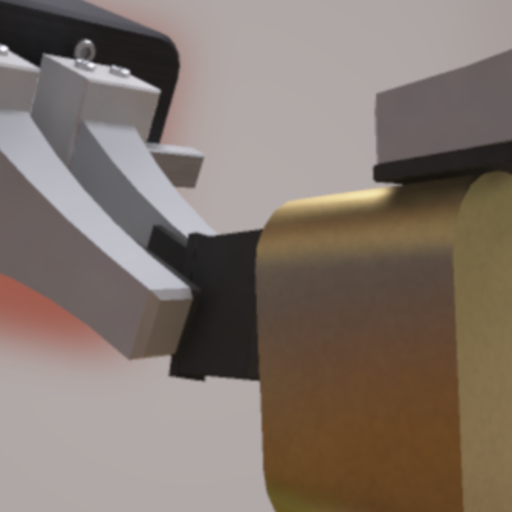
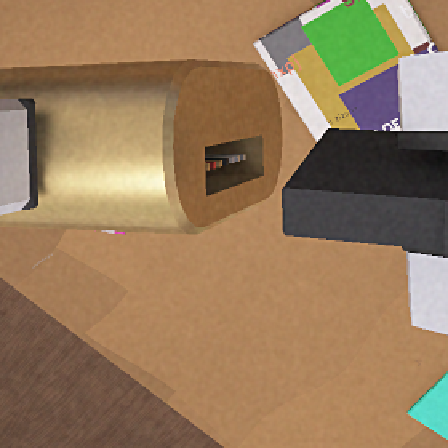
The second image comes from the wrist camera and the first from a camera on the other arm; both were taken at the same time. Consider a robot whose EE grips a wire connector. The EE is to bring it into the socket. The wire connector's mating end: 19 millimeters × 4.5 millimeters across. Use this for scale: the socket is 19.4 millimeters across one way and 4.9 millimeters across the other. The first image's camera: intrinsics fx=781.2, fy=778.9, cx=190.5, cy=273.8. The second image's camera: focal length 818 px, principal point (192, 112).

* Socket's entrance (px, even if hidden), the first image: (322, 357)
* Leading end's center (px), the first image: (267, 305)
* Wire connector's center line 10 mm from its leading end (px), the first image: (218, 306)
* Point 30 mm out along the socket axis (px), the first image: (163, 347)
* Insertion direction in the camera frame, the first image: [0.64, -0.03, -0.77]
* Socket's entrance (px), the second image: (237, 162)
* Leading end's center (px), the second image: (306, 176)
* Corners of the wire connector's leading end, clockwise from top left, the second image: (326, 127), (326, 167), (281, 235), (280, 187)
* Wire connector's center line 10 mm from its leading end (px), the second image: (410, 183)
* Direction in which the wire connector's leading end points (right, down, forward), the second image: [-0.93, -0.04, 0.36]
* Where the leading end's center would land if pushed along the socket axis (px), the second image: (218, 175)
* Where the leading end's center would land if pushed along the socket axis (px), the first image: (324, 305)

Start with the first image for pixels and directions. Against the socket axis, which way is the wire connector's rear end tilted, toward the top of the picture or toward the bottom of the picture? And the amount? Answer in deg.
Down, 1°

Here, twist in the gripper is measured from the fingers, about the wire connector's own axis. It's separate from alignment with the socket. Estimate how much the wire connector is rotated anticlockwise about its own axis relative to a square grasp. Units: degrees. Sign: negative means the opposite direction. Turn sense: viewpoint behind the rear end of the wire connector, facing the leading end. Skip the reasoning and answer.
+13

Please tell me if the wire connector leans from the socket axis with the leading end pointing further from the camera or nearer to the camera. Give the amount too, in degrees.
Nearer, 3°

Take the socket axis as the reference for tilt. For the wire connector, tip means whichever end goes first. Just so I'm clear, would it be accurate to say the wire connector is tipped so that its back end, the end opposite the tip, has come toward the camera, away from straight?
No

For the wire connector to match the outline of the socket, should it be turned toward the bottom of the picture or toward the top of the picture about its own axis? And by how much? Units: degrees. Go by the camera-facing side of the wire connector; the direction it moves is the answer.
Down, 13°
